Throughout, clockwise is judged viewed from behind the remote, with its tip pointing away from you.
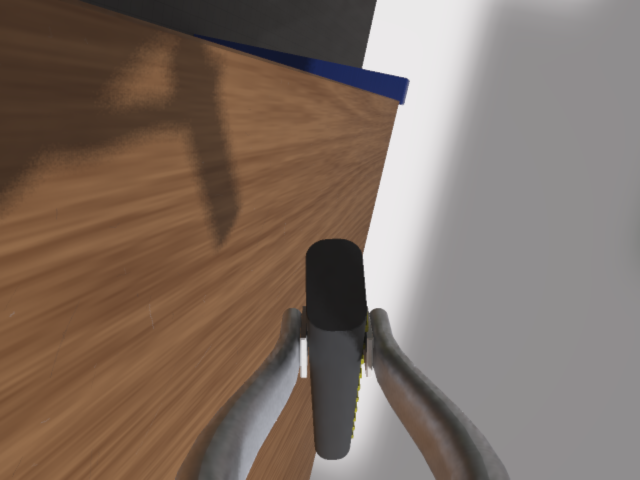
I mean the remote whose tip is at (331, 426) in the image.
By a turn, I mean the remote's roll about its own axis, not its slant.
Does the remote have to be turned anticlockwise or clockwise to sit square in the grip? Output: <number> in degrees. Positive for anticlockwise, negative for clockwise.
-2
